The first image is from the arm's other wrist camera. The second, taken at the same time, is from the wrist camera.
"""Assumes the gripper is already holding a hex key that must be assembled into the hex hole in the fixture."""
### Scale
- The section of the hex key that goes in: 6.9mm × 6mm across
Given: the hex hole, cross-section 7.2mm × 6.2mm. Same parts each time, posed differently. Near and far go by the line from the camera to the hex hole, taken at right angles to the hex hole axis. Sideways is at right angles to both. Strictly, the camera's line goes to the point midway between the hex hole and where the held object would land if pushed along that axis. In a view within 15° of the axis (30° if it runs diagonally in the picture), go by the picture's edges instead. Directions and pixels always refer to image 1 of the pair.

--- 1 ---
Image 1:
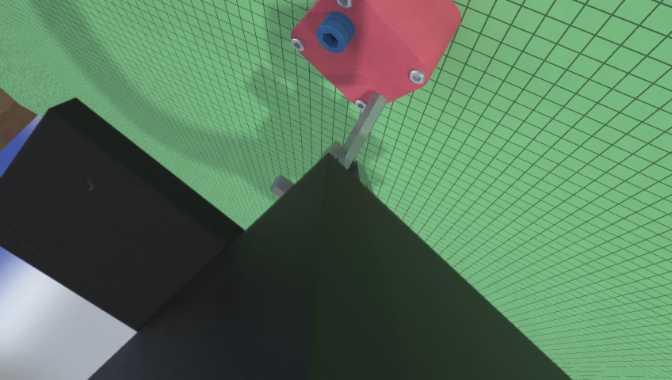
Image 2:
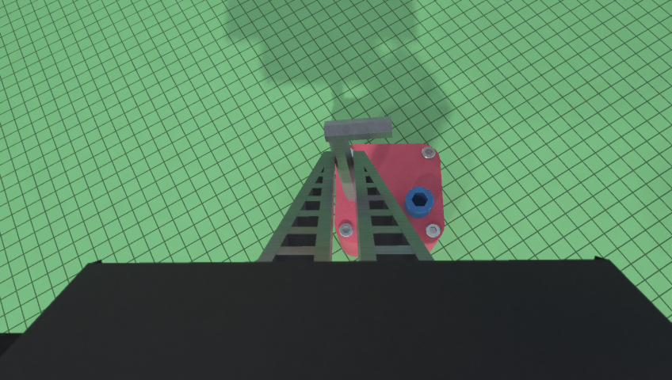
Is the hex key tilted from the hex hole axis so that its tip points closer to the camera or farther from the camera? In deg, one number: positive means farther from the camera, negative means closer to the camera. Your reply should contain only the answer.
-5
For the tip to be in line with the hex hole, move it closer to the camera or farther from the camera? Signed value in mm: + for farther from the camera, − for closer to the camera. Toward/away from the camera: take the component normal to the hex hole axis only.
-8.9
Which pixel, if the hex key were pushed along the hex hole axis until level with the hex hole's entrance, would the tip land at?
(381, 95)
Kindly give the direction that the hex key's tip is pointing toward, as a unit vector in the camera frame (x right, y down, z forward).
[0.47, -0.84, 0.28]

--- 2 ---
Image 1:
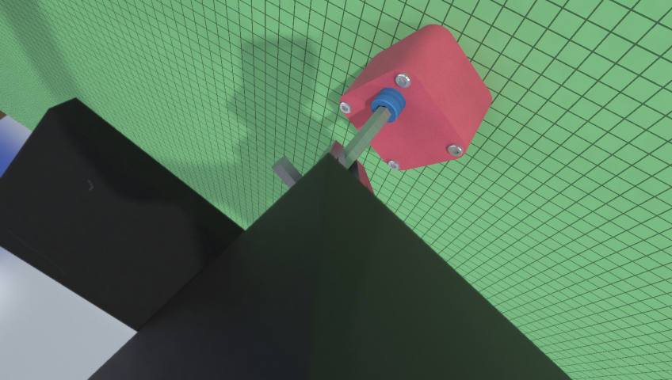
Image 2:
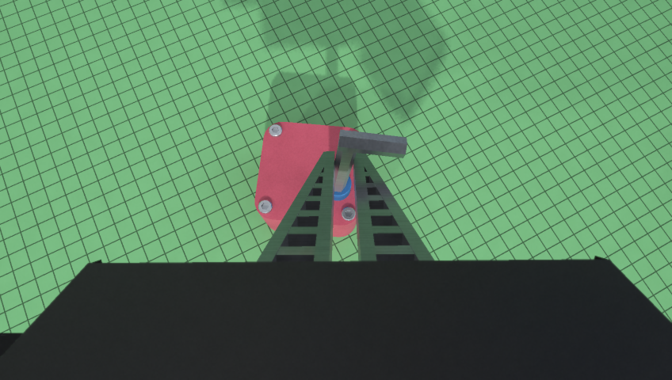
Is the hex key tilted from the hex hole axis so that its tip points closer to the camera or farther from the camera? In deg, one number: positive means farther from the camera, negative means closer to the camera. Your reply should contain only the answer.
+1
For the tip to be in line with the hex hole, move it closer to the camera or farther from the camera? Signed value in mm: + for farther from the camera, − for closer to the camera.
+1.4
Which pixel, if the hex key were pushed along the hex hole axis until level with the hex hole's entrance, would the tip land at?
(385, 110)
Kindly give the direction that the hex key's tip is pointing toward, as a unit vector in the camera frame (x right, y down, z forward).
[0.54, -0.69, 0.49]

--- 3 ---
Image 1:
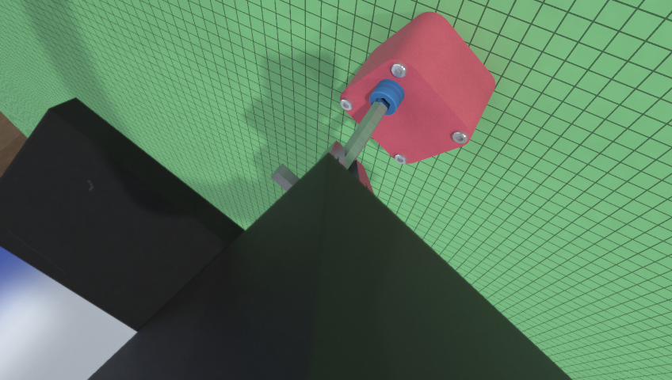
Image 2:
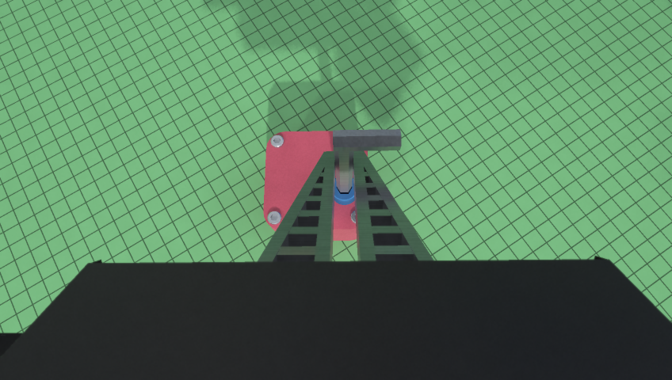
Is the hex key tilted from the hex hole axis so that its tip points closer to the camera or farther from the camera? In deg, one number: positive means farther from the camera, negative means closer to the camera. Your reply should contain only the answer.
0
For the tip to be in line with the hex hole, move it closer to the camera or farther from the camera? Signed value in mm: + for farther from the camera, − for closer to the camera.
0.0
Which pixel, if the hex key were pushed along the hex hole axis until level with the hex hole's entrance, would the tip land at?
(382, 104)
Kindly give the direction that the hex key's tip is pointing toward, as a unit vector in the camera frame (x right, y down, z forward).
[0.48, -0.75, 0.45]

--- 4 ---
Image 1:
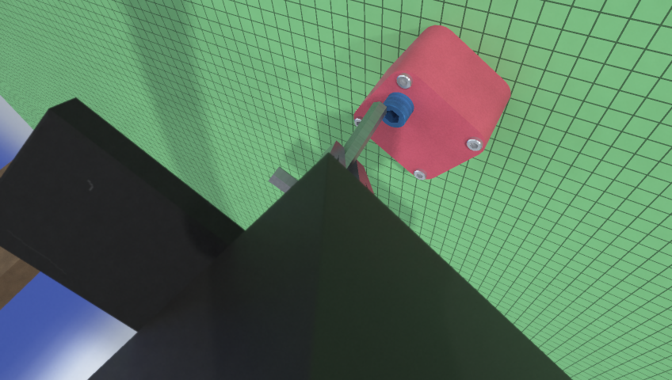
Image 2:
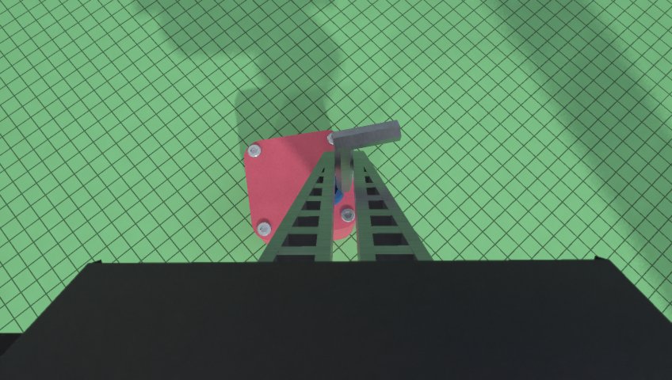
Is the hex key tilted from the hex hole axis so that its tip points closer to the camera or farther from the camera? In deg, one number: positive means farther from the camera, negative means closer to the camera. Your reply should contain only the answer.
-1
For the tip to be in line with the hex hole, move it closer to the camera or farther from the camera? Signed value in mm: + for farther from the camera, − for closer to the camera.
+1.2
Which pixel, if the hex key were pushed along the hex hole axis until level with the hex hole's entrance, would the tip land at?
(380, 106)
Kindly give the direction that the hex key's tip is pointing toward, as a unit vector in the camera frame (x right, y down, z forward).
[0.48, -0.75, 0.45]
